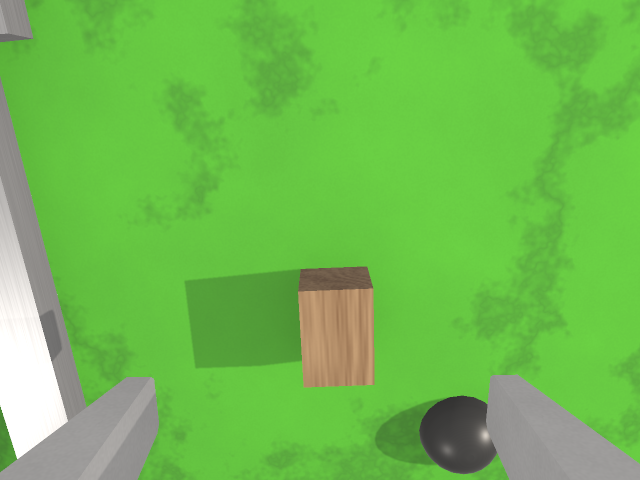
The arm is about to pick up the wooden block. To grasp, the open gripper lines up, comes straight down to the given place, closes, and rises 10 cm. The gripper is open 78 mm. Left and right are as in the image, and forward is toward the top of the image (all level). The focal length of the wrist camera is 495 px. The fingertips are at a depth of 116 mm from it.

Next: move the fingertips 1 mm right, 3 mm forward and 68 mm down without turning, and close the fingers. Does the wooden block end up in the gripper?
Yes

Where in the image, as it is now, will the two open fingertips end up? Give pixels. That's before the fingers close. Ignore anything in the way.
(216, 285) and (429, 284)

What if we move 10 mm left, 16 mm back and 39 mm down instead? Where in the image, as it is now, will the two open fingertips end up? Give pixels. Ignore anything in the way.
(168, 374) and (412, 373)

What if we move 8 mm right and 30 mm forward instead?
(180, 283) and (536, 281)
